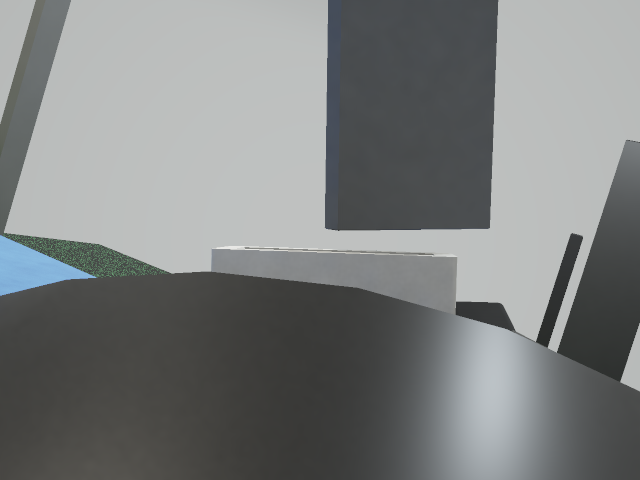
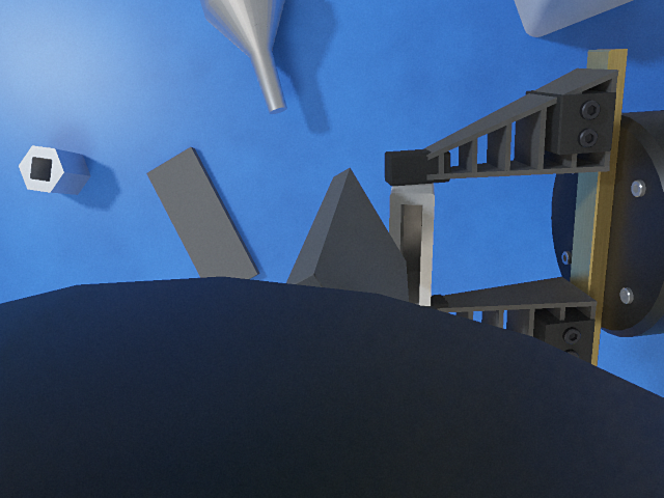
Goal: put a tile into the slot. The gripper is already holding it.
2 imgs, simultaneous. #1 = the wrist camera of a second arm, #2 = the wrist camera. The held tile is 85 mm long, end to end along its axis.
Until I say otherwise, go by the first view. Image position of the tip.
(410, 228)
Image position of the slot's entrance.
(334, 250)
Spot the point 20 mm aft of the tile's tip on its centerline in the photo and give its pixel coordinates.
(412, 119)
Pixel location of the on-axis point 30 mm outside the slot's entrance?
(340, 71)
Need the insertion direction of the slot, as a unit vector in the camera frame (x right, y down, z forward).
[-0.03, 1.00, 0.03]
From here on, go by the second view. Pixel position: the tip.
(370, 219)
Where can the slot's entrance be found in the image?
(410, 258)
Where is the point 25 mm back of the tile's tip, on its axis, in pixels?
(367, 246)
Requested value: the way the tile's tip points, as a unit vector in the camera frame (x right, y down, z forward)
[0.09, -0.31, 0.95]
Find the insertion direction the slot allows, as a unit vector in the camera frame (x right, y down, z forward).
[0.14, -0.30, 0.94]
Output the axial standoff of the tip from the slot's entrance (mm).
4.0
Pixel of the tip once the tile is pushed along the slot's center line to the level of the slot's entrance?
(371, 216)
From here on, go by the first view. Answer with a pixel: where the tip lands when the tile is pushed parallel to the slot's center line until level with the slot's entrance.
(409, 250)
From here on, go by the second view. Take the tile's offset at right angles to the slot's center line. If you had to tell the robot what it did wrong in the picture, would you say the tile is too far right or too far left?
I'd say it's too far left.
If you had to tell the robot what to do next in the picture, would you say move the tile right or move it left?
I'd say move it right.
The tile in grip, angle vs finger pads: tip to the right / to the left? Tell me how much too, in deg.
1° left
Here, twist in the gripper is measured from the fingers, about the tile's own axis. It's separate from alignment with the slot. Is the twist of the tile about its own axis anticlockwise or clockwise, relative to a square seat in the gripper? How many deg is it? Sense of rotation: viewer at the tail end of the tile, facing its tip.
30° anticlockwise
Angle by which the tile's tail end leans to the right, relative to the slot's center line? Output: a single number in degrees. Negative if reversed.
3
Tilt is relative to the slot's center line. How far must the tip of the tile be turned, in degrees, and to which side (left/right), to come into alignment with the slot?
3 degrees, right
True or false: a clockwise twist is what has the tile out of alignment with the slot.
False
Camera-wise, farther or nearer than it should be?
Nearer
